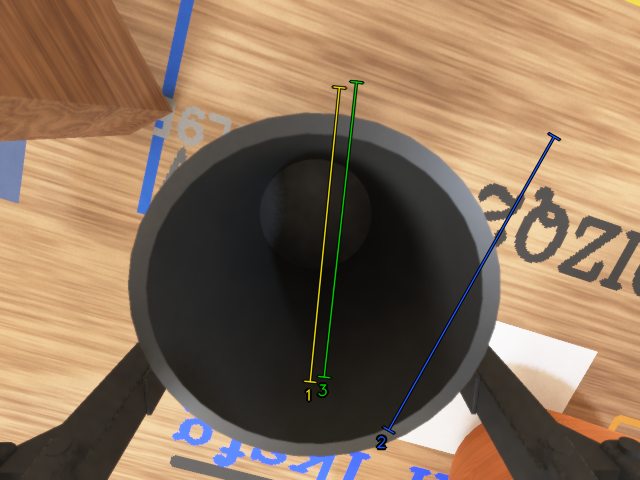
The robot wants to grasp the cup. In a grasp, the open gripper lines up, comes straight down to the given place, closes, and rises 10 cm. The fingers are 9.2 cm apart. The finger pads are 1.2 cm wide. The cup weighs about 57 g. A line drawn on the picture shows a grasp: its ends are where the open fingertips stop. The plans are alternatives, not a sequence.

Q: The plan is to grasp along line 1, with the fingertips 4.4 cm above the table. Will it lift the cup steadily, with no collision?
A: Yes

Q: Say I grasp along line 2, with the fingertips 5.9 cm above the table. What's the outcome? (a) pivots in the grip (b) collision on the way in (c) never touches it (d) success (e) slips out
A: e

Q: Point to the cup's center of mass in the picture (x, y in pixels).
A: (315, 242)
